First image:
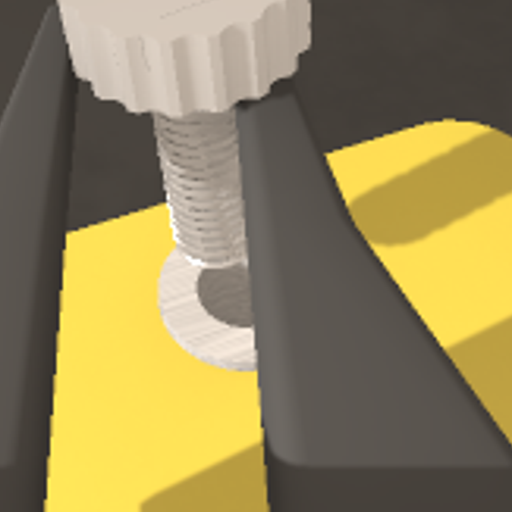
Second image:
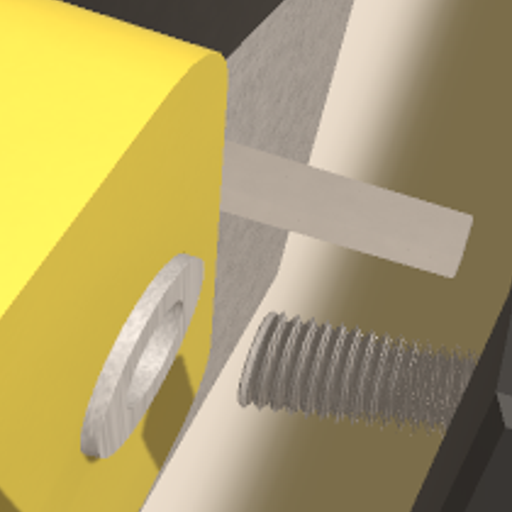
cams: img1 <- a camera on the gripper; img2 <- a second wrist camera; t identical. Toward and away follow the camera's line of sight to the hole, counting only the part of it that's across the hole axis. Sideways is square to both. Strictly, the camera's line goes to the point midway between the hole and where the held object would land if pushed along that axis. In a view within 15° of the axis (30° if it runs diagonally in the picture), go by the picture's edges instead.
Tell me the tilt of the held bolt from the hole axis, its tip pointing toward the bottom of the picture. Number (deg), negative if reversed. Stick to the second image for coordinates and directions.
5

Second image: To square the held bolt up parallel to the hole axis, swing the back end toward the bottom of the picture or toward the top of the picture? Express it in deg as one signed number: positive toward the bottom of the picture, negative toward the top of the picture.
5

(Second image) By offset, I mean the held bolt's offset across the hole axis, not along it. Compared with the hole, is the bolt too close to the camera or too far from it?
Too close

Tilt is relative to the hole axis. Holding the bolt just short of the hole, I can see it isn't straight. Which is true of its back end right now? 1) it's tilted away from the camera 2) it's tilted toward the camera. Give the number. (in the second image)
2

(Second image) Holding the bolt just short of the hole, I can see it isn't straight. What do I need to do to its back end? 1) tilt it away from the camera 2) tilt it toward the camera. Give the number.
1
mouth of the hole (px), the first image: (242, 287)
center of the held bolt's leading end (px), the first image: (216, 236)
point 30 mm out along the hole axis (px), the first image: (248, 108)
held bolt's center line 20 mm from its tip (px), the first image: (199, 110)
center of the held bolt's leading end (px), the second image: (255, 357)
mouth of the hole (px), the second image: (155, 353)
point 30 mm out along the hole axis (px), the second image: (431, 425)
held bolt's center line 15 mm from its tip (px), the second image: (396, 382)
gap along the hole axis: 0.0098 m
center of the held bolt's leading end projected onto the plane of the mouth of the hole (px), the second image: (160, 332)
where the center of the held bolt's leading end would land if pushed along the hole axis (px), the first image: (216, 289)
